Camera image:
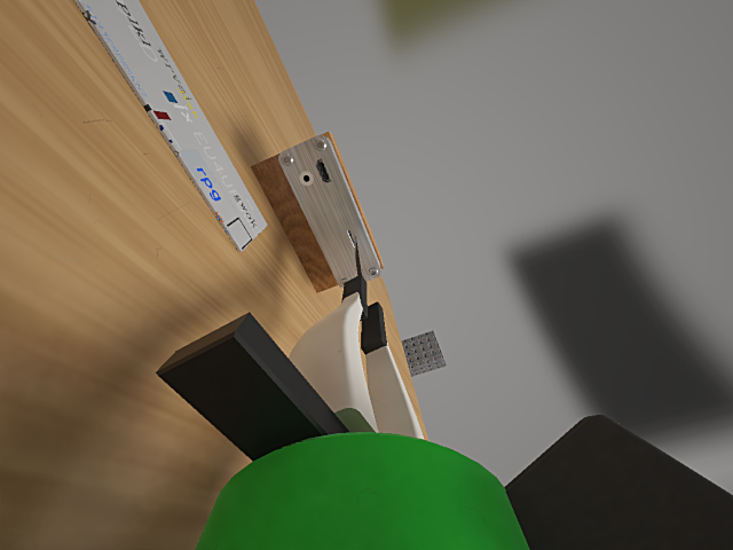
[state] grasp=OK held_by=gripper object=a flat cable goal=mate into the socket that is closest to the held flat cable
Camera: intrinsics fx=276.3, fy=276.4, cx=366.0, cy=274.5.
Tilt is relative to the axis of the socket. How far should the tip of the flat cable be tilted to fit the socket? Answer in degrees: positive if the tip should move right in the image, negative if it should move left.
+8°

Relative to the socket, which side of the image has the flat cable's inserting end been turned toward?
Left

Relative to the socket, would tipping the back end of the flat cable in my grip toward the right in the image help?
No

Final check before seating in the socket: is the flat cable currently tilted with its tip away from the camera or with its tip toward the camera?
It is tilted with its tip 19° toward the camera.

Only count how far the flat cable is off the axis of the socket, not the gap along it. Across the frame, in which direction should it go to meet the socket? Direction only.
left

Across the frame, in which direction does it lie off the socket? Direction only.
right

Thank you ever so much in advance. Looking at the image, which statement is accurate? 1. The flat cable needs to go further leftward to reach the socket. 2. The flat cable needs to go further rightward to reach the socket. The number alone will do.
1

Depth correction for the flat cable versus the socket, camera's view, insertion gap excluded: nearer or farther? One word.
farther

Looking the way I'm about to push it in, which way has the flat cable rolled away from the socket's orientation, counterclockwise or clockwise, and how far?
Clockwise, 22°.

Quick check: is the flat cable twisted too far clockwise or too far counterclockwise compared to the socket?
clockwise

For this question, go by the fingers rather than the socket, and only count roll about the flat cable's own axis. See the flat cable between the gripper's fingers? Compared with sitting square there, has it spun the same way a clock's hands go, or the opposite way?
It has spun the same way as a clock's hands, by 31°.

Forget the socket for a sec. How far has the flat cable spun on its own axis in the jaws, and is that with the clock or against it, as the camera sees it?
31 degrees with the clock
